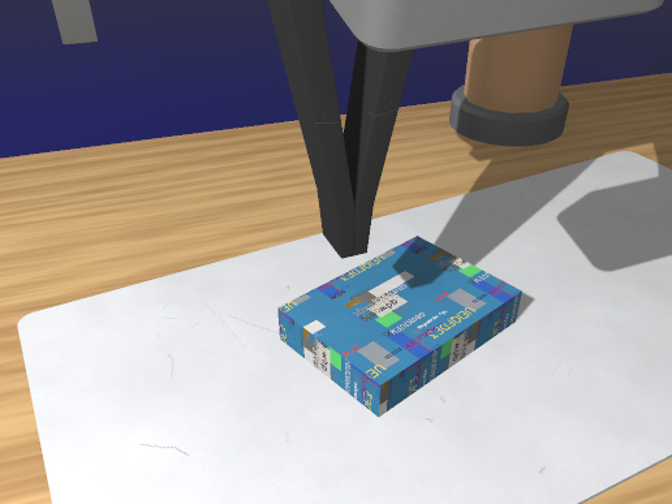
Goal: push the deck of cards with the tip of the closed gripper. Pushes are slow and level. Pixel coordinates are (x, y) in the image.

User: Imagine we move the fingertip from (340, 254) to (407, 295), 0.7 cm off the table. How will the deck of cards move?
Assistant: It slides, and turns clockwise by about 25° (seen from above).
